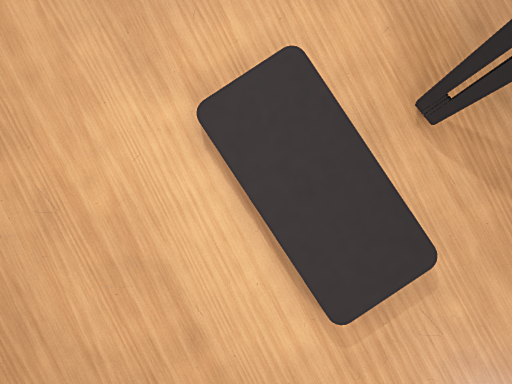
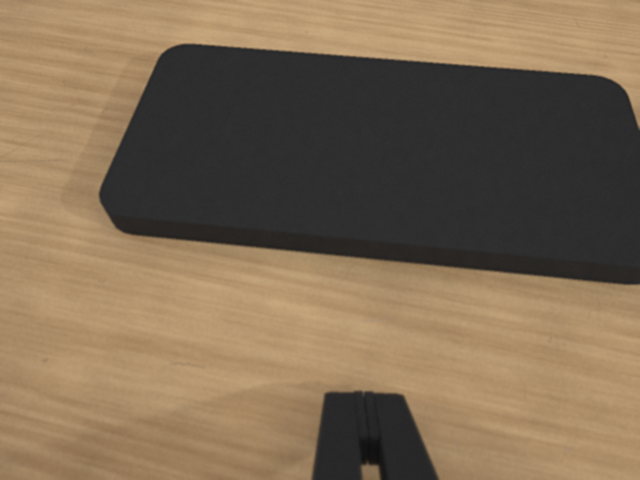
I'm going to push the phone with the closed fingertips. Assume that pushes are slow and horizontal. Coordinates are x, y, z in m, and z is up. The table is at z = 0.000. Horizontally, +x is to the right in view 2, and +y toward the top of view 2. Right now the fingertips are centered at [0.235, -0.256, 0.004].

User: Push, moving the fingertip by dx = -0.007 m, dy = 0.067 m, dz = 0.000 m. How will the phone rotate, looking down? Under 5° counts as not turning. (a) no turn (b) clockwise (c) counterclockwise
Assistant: b

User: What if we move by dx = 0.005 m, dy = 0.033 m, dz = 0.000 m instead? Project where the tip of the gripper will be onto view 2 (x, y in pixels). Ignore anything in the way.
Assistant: [375, 277]

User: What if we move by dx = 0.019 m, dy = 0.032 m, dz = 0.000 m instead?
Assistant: [428, 282]

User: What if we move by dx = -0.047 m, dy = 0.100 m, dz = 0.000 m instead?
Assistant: [210, 103]
